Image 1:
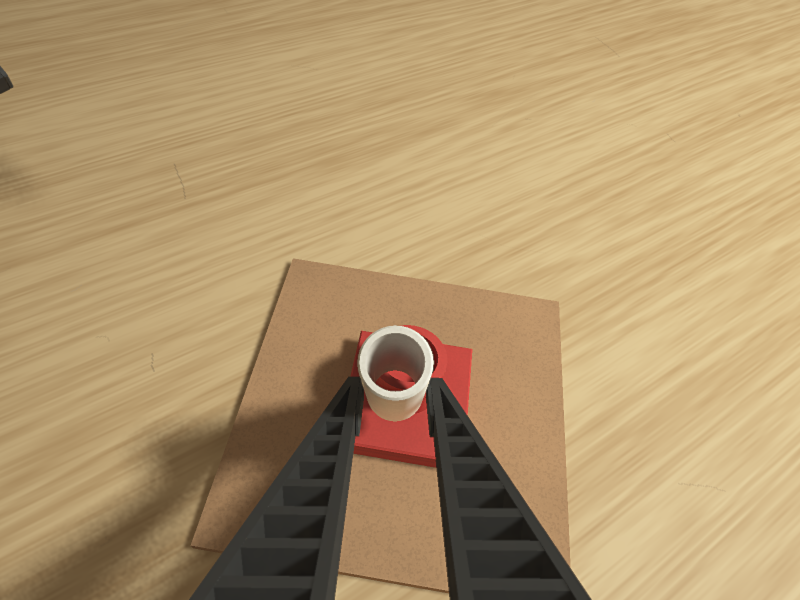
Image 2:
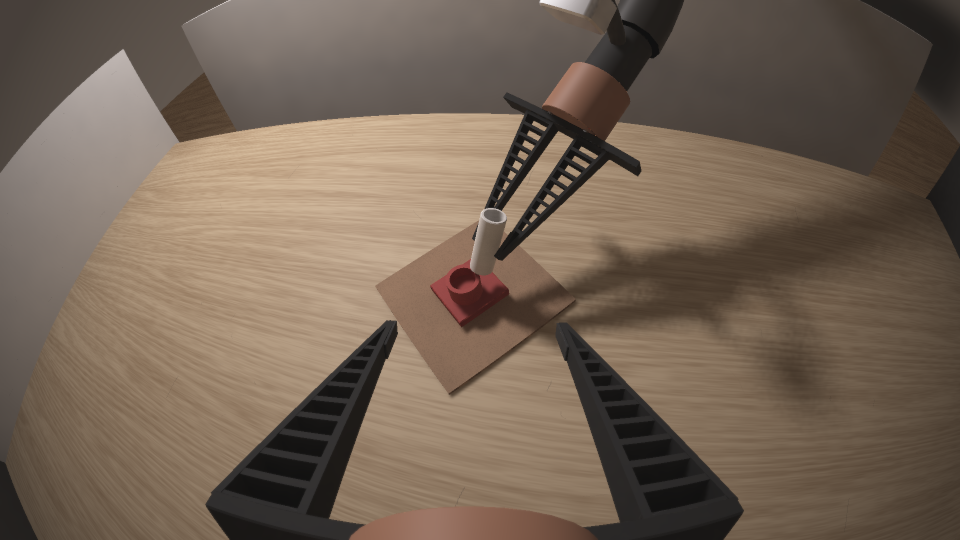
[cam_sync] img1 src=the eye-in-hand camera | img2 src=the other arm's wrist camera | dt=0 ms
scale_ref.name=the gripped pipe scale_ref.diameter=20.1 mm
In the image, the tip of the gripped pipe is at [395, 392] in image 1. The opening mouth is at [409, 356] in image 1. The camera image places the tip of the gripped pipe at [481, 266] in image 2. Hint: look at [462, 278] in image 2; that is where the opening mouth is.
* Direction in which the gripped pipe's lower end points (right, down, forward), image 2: [-0.17, 0.71, 0.68]
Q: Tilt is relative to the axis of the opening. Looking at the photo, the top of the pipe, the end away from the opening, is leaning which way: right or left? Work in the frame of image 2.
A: right
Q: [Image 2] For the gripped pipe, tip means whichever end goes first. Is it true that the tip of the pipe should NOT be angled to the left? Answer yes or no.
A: yes
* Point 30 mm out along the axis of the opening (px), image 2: [456, 256]
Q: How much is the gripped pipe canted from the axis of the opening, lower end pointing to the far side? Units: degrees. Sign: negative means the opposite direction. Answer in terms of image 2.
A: -7
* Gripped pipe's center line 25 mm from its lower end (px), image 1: [395, 380]
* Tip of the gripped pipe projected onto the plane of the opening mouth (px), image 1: [394, 397]
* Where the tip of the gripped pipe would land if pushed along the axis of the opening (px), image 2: [482, 269]
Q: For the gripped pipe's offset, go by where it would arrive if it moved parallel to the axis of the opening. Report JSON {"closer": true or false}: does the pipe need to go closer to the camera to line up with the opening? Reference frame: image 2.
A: {"closer": true}
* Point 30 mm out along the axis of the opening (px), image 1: [417, 309]
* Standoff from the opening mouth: 3.6 mm
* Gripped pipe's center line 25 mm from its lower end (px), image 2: [487, 244]
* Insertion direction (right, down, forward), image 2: [0.12, 0.57, 0.81]
